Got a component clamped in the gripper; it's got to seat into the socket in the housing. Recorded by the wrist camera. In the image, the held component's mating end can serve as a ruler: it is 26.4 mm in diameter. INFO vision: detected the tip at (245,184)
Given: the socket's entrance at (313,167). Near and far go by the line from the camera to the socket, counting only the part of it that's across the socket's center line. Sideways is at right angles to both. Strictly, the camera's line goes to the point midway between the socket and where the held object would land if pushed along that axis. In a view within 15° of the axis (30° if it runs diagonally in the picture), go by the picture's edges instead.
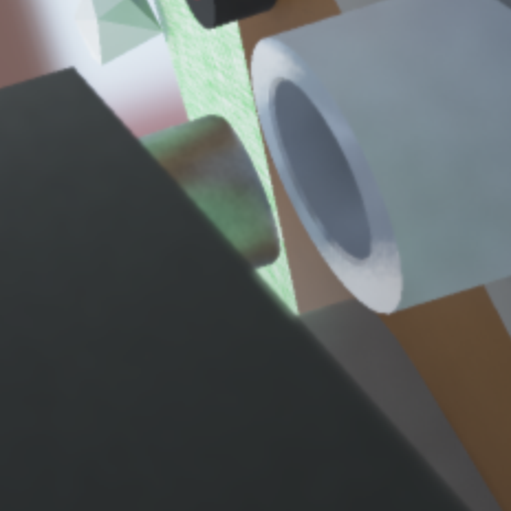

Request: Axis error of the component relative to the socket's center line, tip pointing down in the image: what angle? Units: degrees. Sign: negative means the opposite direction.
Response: 0
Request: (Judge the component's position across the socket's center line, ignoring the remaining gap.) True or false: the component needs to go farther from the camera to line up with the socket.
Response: False
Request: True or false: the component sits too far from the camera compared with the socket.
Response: True
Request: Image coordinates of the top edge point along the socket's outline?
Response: (275,83)
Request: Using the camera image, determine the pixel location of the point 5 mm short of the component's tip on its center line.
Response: (218,193)
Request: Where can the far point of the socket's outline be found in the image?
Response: (290,174)
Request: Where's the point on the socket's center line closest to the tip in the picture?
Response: (253,186)
